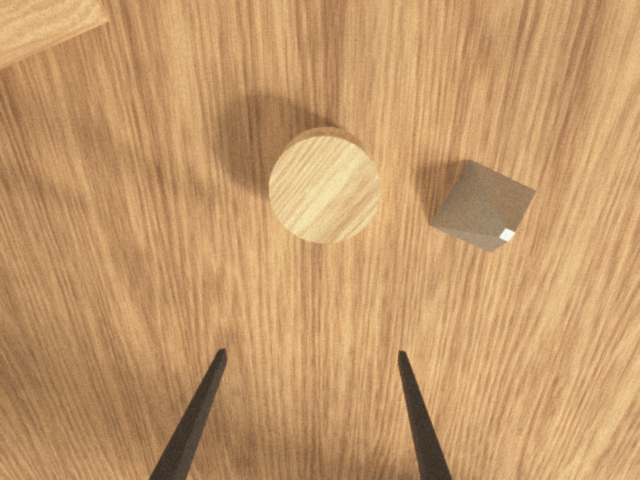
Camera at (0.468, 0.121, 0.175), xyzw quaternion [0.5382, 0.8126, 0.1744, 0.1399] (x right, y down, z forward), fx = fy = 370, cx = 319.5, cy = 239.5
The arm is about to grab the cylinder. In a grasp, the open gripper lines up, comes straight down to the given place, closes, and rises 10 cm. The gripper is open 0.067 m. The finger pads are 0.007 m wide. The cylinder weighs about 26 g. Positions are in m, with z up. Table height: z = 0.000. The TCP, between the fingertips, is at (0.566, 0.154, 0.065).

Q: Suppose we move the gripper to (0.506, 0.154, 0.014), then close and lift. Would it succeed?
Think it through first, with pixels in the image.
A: Open fingertips: (294, 180) and (444, 178)
Their height above the table: 0.014 m
Way in: a finger hits the cylinder at (286, 193).
Answer: No

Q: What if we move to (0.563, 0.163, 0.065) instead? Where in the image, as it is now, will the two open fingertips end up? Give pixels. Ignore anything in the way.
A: (252, 354) and (424, 356)

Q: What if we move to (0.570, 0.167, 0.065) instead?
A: (257, 371) and (425, 373)
